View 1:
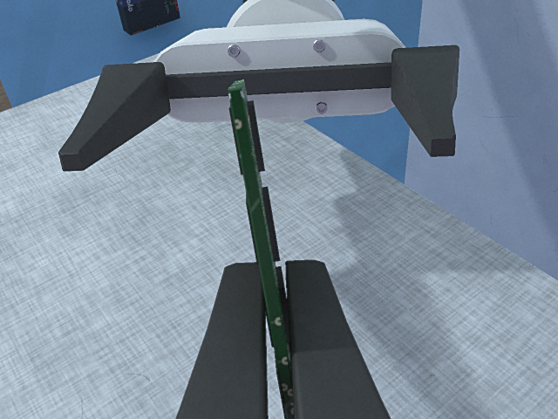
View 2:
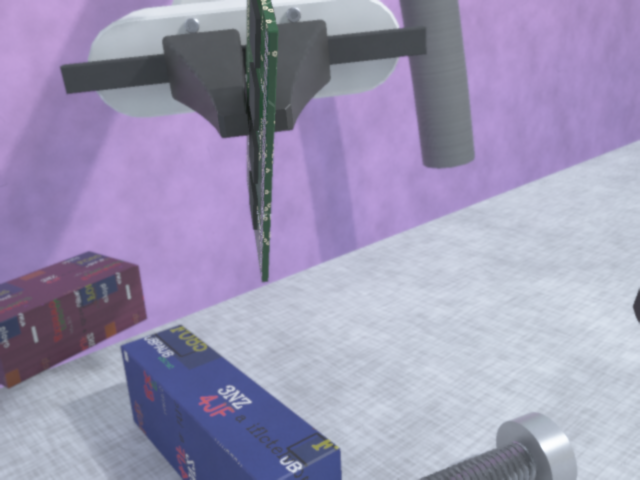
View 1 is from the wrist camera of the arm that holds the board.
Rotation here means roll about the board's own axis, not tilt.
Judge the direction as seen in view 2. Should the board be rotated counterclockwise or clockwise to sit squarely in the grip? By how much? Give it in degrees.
Counterclockwise, 7°
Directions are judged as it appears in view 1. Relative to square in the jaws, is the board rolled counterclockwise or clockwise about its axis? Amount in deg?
Counterclockwise, 7°
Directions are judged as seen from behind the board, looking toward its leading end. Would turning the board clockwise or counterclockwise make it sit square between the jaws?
Clockwise
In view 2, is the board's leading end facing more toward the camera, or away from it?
Toward
